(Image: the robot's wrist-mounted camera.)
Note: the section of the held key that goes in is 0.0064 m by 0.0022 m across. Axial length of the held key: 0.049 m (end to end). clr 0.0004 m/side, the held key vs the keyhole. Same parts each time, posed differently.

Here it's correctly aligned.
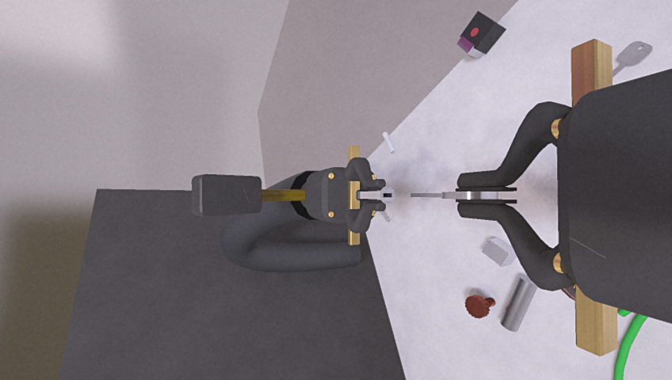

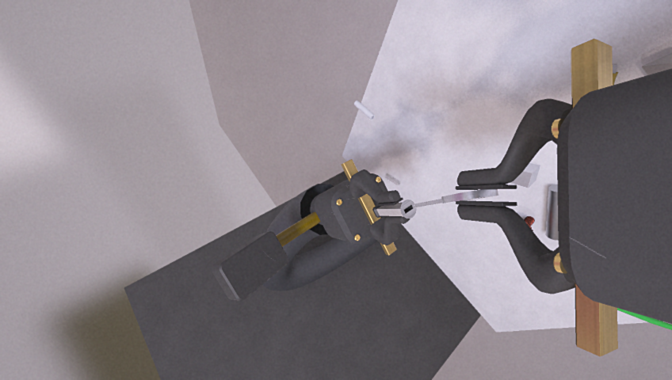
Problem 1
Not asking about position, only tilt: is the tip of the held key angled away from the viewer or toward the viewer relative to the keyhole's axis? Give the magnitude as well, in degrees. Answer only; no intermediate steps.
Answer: Away, 2°

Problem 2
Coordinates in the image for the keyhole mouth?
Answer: x=408, y=209

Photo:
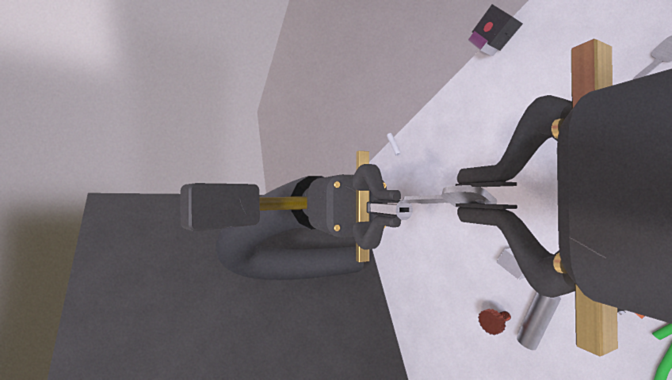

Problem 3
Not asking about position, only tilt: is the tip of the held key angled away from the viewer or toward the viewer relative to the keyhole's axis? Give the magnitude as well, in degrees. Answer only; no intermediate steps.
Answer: Toward, 8°

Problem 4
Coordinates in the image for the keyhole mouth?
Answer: x=404, y=209

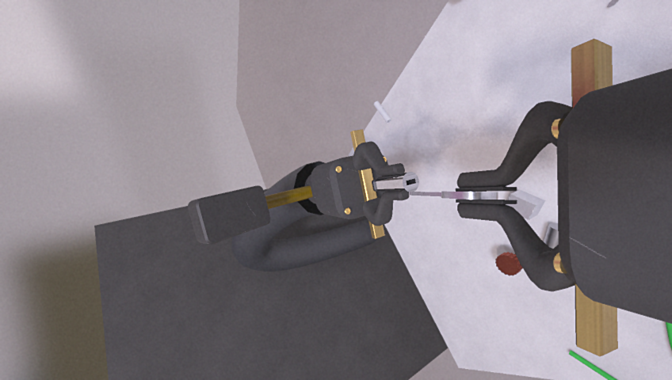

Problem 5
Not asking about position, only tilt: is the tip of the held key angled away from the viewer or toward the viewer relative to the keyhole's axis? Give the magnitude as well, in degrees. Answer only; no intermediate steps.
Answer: 0°

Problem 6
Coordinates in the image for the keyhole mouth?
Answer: x=410, y=181

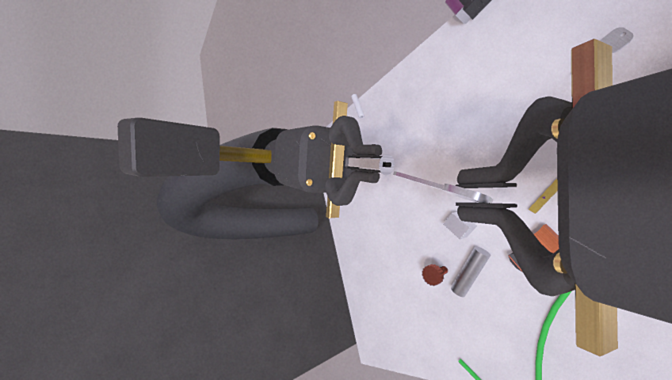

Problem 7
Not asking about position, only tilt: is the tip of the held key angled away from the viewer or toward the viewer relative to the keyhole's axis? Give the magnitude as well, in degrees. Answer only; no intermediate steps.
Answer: Toward, 13°

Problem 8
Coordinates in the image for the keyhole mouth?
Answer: x=386, y=164

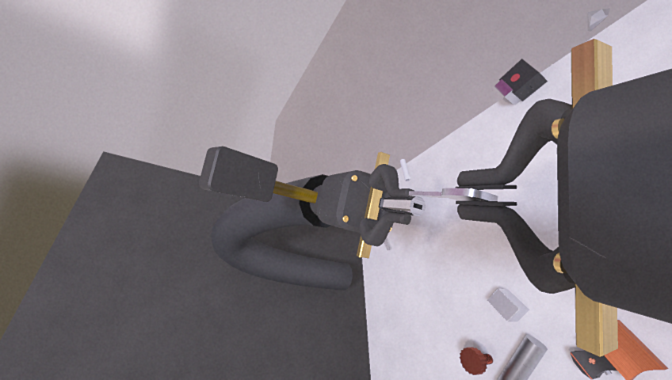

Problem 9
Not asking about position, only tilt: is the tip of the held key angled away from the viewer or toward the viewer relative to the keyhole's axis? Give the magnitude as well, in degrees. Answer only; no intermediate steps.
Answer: Toward, 2°

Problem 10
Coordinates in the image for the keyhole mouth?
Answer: x=417, y=206

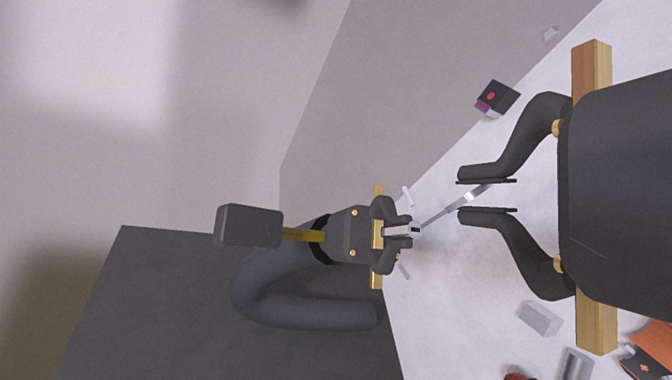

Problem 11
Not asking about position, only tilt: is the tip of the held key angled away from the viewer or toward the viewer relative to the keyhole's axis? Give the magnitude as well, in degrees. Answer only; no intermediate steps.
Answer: Away, 3°

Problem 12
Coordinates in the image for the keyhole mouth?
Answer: x=415, y=229

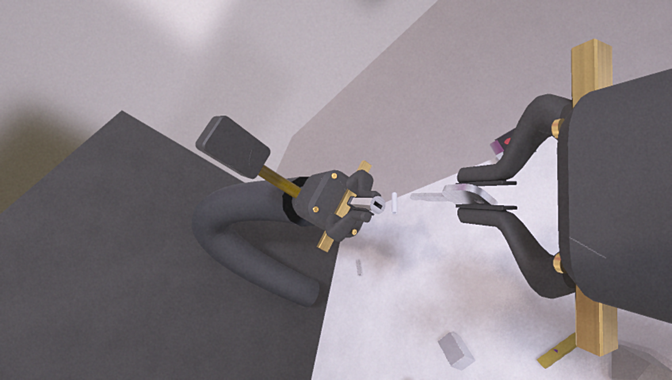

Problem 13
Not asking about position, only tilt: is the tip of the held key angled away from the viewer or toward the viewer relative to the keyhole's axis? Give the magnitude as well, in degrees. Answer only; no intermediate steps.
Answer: Away, 1°

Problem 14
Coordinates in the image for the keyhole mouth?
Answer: x=377, y=205
